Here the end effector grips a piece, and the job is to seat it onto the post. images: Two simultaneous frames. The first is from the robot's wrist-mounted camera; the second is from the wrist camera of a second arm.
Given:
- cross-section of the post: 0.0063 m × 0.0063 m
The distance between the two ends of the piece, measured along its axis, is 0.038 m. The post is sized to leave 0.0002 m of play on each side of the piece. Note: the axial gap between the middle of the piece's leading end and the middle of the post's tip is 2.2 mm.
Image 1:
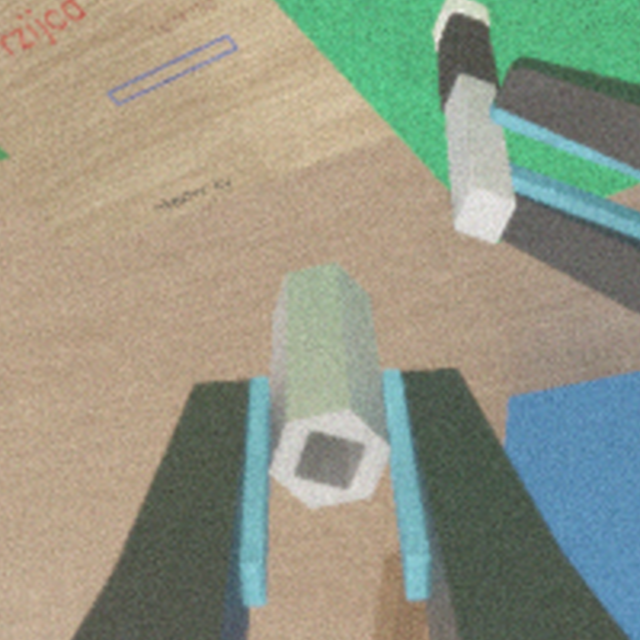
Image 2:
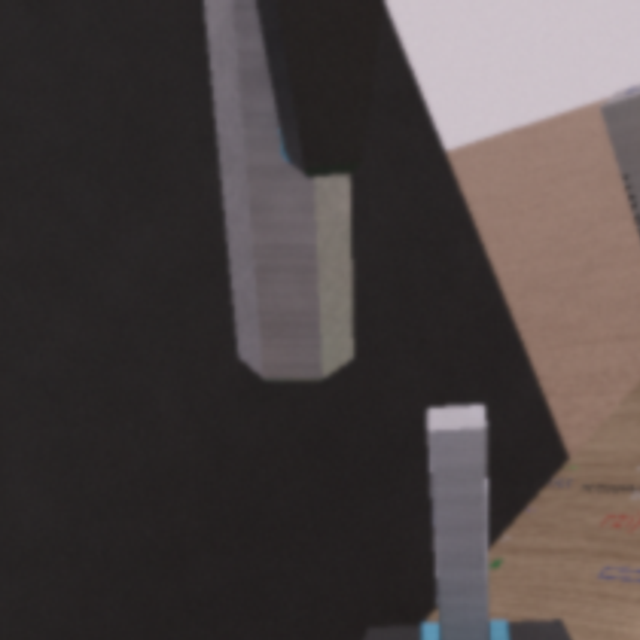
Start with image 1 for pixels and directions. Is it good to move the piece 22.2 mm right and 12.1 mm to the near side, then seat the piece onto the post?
Not yet. Tilt the piece's tail end 5° left and 3° to the far side, pivoting on its leading end. Twist it 2° clockwise, as seen from its tail end. Then make that move, and slide it straight on.
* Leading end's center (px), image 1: [320, 305]
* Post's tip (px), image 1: [484, 215]
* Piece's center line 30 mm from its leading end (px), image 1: [327, 420]
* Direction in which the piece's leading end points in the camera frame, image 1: [0.02, -0.59, 0.81]
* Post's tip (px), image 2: [456, 417]
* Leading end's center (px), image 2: [296, 359]
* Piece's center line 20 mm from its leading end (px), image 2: [285, 182]
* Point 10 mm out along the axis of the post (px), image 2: [452, 326]
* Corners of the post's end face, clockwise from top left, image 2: [428, 408], [483, 405], [485, 427], [427, 430]
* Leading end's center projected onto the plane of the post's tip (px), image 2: [298, 377]
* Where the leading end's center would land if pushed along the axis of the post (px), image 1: [321, 297]
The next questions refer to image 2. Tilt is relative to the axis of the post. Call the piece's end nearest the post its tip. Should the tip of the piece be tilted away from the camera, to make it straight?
No
